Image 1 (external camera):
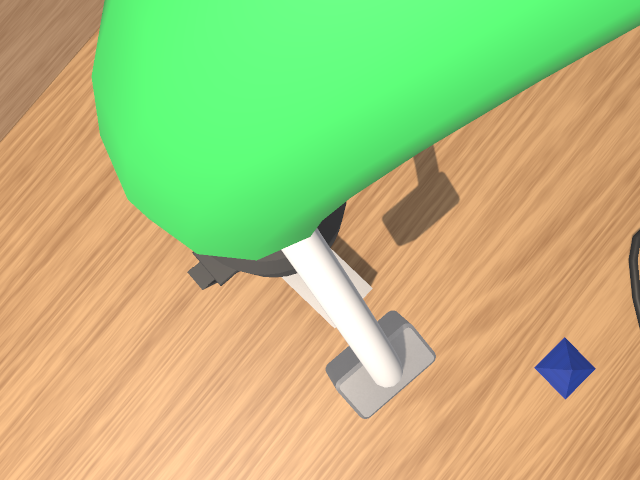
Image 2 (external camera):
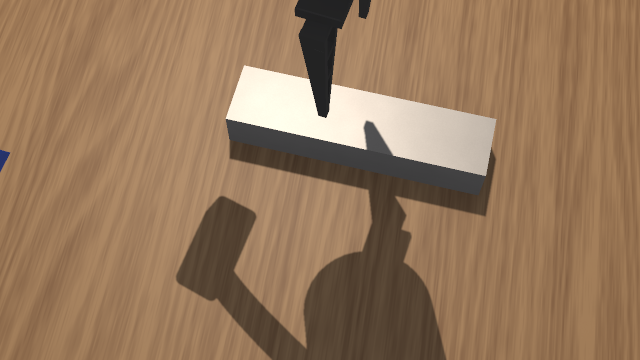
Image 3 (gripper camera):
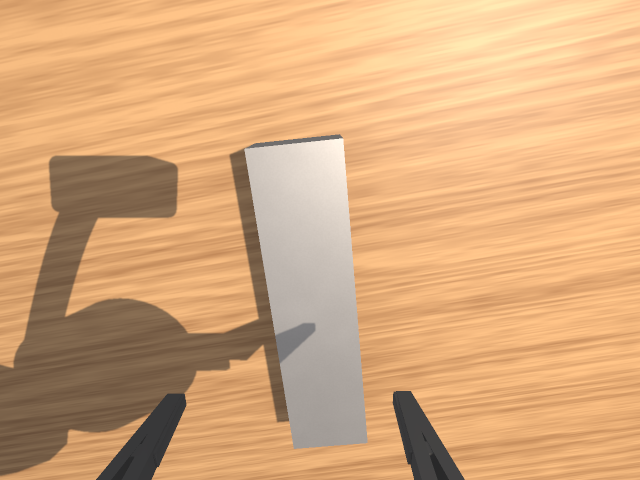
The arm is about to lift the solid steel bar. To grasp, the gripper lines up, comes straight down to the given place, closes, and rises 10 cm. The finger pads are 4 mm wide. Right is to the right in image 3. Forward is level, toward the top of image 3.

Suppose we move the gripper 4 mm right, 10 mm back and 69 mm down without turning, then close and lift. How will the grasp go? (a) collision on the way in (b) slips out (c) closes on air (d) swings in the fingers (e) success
e

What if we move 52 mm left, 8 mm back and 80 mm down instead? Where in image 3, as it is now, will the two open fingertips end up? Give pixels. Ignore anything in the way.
(138, 295) and (259, 294)
